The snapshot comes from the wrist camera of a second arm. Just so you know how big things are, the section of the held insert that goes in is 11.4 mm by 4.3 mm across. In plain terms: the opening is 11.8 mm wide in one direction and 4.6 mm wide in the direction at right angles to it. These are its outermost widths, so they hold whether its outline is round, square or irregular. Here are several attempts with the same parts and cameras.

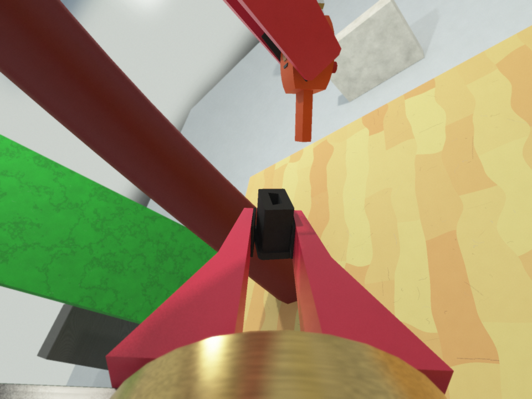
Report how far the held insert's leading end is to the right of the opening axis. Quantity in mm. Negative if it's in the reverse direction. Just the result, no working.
9.4

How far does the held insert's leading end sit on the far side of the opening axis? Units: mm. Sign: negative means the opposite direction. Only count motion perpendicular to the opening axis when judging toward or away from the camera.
8.5
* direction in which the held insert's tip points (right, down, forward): [0.00, 0.97, 0.23]

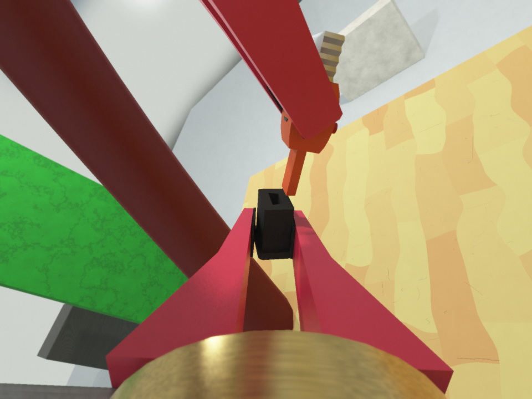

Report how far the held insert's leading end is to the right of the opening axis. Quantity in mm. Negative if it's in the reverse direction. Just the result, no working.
5.4

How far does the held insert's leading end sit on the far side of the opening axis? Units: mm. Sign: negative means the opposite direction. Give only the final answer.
-0.1
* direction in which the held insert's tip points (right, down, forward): [-0.20, 0.91, 0.38]

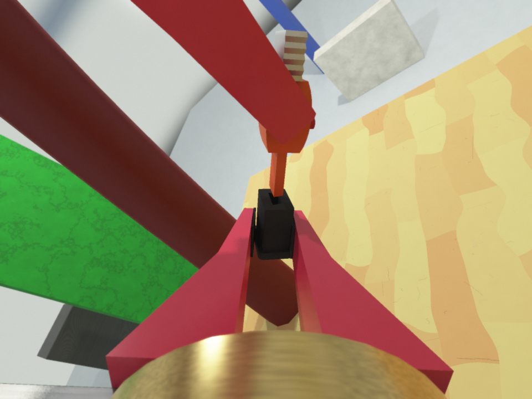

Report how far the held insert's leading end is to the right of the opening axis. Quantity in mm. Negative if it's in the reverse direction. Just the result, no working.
0.0

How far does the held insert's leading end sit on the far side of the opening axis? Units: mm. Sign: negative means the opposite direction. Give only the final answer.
0.0
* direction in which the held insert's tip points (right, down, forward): [-0.06, 0.88, 0.47]

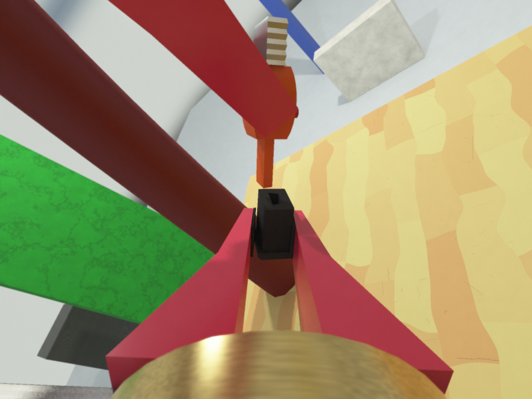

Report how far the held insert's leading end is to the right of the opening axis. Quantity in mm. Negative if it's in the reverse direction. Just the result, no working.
-5.4

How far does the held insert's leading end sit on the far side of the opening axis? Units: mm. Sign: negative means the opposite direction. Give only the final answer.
-1.1
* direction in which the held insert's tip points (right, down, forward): [-0.04, 0.95, 0.32]

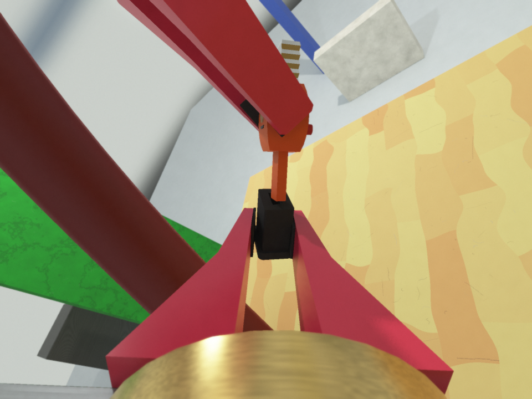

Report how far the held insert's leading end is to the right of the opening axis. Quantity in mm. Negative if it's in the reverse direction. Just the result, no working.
1.3

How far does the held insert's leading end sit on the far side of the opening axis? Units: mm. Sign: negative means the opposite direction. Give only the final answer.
-4.6
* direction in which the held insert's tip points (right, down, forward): [-0.04, 0.99, 0.13]

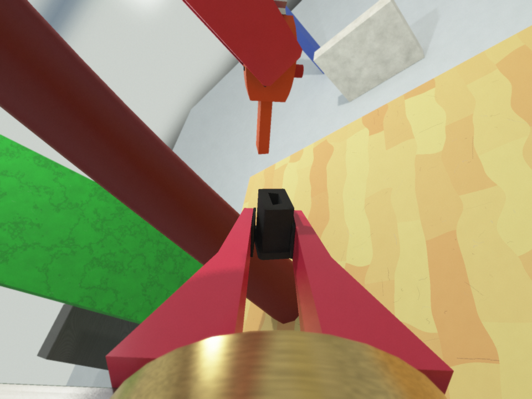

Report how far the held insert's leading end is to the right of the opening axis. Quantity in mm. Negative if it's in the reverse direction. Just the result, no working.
-7.2

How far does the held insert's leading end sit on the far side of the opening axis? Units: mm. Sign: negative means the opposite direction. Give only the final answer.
-1.5
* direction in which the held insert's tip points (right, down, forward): [-0.06, 0.88, 0.47]

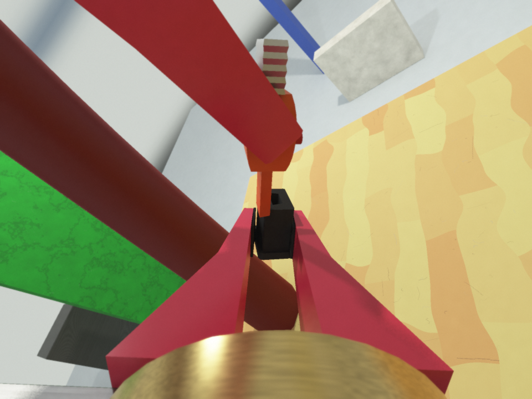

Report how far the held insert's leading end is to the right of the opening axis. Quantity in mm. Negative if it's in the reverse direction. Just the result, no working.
-4.9

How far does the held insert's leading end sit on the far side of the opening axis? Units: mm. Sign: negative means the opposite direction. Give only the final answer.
-12.5
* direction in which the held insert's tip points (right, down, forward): [-0.05, 0.88, 0.47]

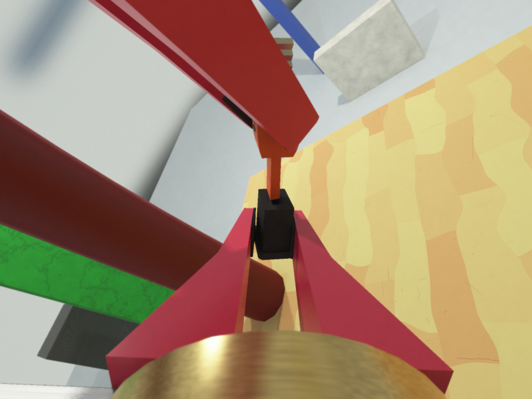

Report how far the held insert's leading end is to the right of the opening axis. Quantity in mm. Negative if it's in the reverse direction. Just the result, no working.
-1.2

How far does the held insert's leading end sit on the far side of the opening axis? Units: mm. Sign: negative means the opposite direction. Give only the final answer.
1.0
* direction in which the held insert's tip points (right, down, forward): [-0.01, 0.87, 0.50]
